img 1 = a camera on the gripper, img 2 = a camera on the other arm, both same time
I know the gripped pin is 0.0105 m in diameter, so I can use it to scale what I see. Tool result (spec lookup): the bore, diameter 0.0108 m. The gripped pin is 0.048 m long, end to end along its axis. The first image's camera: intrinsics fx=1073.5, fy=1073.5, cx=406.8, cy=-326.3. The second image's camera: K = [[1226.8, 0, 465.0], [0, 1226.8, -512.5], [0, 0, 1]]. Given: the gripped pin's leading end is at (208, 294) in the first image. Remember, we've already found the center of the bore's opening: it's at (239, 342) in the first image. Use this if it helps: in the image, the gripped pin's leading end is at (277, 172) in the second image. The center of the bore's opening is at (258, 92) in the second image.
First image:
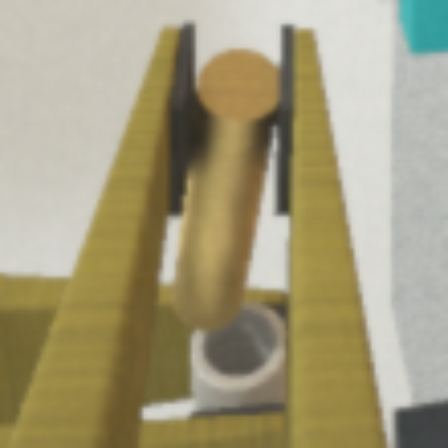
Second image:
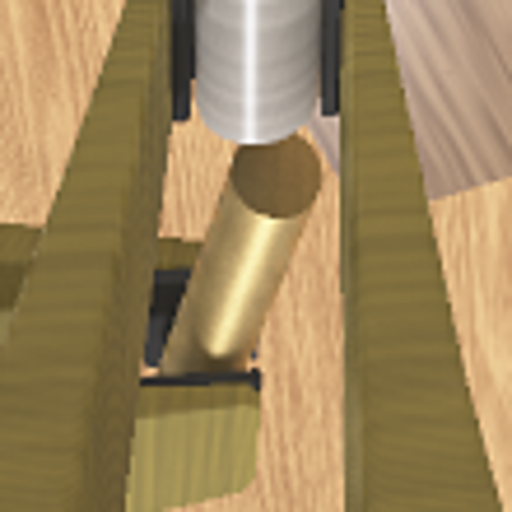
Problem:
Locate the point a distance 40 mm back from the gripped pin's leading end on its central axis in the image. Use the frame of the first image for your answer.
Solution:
(234, 122)
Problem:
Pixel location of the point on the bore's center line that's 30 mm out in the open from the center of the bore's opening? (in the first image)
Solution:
(238, 181)
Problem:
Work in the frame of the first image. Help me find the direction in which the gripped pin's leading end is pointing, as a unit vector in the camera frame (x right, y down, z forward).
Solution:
[-0.18, 0.84, 0.51]
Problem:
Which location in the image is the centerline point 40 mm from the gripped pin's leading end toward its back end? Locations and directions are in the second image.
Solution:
(204, 361)
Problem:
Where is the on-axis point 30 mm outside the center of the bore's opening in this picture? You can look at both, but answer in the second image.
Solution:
(257, 272)
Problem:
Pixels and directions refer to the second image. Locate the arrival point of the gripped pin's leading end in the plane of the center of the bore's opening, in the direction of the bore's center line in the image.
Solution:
(277, 126)
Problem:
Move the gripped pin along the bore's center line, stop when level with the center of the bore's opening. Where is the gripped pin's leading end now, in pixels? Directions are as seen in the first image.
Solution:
(209, 330)
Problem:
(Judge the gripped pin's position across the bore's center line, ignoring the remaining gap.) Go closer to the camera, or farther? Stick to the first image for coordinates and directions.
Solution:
Closer.
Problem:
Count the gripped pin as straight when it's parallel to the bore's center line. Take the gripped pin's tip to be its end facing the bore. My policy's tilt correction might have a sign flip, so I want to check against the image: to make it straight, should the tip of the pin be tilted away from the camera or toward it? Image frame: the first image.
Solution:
The tip should be tilted toward the camera.
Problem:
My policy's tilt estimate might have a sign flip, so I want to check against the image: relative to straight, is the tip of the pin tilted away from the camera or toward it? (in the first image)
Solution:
The tip is tilted away from the camera.
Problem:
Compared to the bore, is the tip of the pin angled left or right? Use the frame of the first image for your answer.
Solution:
Left.
